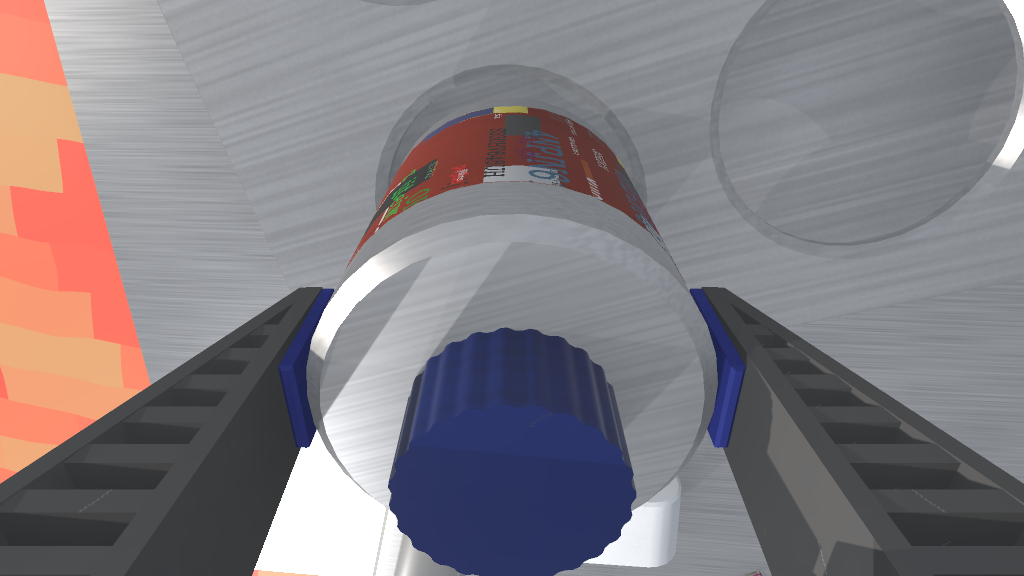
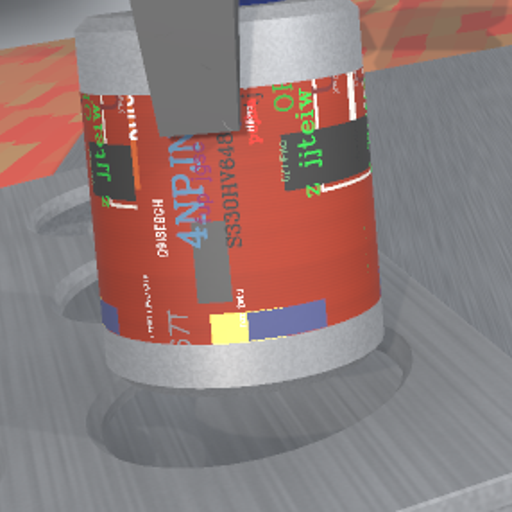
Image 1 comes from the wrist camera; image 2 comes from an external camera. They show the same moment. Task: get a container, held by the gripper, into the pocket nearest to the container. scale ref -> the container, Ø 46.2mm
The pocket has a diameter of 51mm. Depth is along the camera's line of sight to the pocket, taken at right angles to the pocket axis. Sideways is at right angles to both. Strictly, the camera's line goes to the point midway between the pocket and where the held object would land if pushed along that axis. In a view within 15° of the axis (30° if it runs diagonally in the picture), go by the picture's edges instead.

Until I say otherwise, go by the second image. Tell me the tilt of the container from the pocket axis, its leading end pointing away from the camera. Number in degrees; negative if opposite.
-6
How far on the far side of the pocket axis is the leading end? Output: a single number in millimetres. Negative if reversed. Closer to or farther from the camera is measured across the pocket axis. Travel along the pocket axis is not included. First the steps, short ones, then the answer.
The second image: leading end at (246, 354), pocket at (249, 382)
The first image: leading end at (512, 217), pocket at (507, 209)
Let g be the gap along the axis, d the offset away from the second image's camera, and s the offset to the right in the second image
s ≈ 0.5 mm
In the second image it looks 4.6 mm out along the axis: 0.92 g + 0.4 d = 4.6
In the first image it looks 1.4 mm across the axis (right is positive): 0.85 d + 0.53 s = 1.4
Solving: g = 4.4 mm, d = 1.3 mm
So: 1.3
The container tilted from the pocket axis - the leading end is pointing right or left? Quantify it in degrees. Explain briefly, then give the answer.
Leading end at (246, 354)
30 mm back along its center line: (230, 176)
If it were straight, that would be at (210, 183)
The difference has a component of 21.8 px right
At about 6.15 px/mm, that's 21.8 / 6.15 = 3.5 mm
Its rear end leans asin(3.5 / 30) = 7° that way, so its leading end points left
So: 7° left
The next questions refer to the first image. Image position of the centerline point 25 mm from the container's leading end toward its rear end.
(512, 277)
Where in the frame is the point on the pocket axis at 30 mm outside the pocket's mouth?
(484, 260)
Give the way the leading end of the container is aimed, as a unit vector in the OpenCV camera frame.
[0.00, -0.48, 0.88]
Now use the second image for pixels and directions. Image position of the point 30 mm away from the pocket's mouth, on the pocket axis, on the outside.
(213, 212)
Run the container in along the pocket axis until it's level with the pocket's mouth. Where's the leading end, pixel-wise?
(251, 379)
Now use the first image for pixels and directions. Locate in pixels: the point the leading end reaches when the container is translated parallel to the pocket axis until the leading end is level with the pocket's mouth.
(514, 211)
